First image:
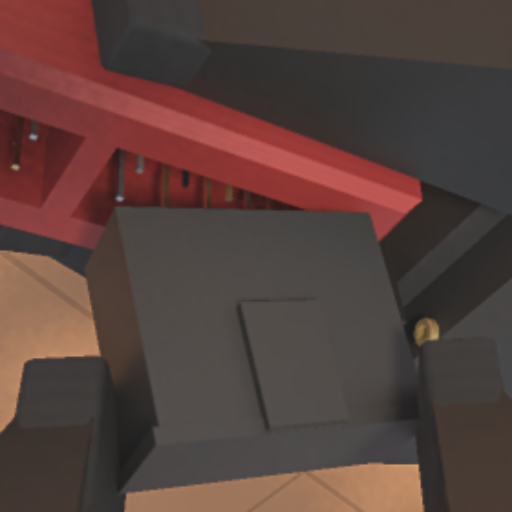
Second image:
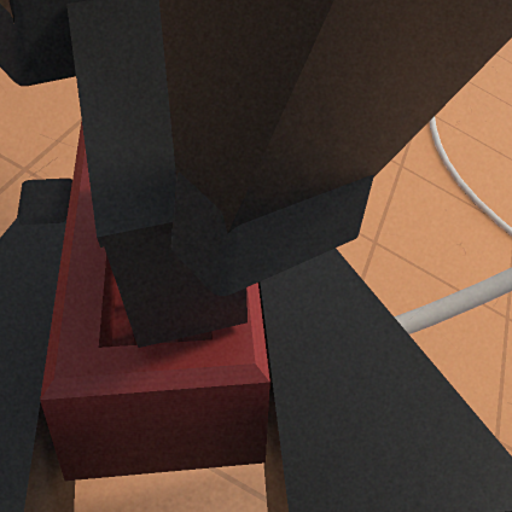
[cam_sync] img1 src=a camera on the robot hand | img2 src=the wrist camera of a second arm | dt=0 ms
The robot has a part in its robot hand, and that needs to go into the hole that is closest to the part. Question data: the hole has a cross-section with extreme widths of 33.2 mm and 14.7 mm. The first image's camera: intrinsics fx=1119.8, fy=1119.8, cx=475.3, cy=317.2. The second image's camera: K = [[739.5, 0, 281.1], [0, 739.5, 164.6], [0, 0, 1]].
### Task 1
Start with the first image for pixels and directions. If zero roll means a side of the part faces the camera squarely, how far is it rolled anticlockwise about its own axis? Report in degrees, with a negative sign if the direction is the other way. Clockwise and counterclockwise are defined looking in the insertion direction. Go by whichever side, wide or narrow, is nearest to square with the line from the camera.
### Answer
-26
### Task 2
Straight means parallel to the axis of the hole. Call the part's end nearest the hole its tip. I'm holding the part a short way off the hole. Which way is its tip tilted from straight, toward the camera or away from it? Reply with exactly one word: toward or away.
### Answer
toward
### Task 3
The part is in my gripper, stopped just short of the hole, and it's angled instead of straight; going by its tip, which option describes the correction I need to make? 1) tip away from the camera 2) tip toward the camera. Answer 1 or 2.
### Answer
1
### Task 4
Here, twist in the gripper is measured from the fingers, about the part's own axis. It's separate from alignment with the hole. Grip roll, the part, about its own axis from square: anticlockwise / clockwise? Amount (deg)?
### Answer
Clockwise, 25 degrees
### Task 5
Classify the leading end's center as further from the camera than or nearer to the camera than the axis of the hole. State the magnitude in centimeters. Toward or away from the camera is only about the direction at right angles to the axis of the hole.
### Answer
Nearer, 0.20 cm
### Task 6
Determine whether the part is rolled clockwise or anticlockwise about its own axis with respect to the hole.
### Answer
Anticlockwise
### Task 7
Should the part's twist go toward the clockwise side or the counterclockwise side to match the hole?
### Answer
clockwise
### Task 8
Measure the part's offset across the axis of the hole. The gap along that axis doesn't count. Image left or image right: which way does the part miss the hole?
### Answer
Image right
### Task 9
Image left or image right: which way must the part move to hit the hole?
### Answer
Image left
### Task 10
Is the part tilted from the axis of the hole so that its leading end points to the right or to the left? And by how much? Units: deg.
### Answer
Left, 10 degrees
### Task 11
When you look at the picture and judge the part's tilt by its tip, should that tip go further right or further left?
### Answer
The tip should go further right.
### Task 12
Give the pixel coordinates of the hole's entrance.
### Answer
(218, 221)
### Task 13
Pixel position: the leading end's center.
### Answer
(230, 238)
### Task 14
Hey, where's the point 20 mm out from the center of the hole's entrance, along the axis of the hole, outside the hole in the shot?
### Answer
(221, 353)
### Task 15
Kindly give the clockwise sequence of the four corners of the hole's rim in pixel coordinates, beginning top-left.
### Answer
(116, 147), (357, 226), (302, 283), (69, 216)
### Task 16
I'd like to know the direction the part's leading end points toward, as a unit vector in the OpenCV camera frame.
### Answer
[-0.28, -0.89, 0.36]
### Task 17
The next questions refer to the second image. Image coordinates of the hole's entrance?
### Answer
(157, 250)
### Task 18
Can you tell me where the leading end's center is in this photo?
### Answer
(172, 231)
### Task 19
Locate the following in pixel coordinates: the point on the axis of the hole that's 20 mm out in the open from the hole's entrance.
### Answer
(147, 144)
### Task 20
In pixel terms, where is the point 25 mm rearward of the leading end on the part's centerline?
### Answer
(152, 119)
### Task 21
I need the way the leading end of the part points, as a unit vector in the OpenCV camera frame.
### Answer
[-0.02, 0.59, 0.80]
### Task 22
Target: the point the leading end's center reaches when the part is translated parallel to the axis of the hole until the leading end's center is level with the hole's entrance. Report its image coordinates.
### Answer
(174, 251)
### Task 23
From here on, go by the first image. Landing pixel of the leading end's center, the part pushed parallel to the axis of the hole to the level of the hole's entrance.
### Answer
(230, 212)
